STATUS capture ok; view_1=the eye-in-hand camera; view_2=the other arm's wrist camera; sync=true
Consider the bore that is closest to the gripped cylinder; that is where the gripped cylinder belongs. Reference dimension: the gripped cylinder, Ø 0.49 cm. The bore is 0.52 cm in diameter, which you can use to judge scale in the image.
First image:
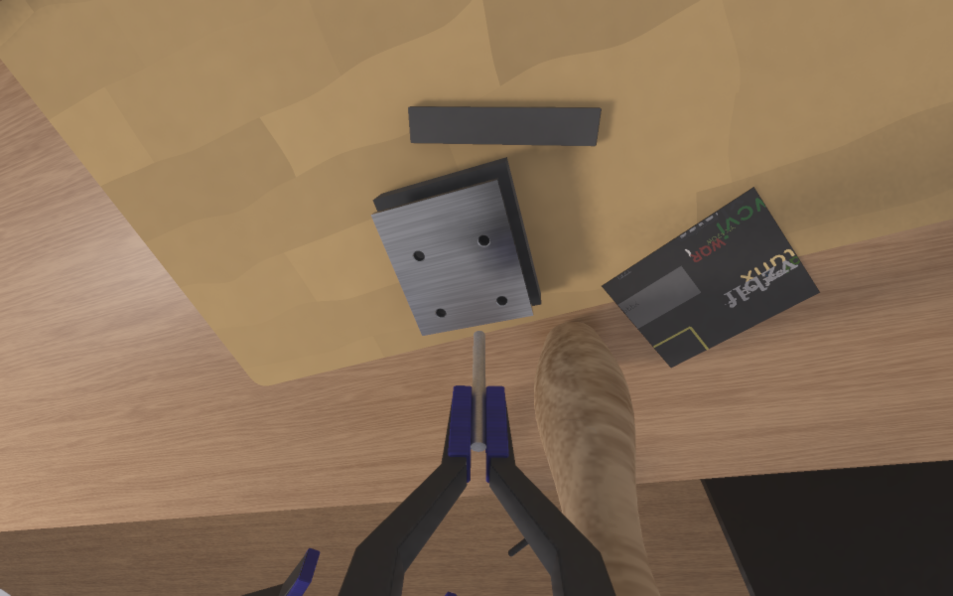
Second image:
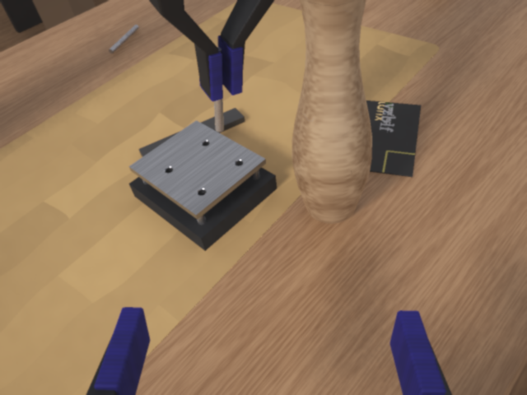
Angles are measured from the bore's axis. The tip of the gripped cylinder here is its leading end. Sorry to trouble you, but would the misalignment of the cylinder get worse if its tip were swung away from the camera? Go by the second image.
Yes

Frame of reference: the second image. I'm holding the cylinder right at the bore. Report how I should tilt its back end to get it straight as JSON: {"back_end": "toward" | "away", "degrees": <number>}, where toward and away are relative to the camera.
{"back_end": "away", "degrees": 4}

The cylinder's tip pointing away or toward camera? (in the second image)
away

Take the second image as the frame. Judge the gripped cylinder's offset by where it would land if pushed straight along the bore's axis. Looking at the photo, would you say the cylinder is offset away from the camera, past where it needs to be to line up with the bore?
No

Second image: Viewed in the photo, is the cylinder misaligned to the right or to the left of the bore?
Left

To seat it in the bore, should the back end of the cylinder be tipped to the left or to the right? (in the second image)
left
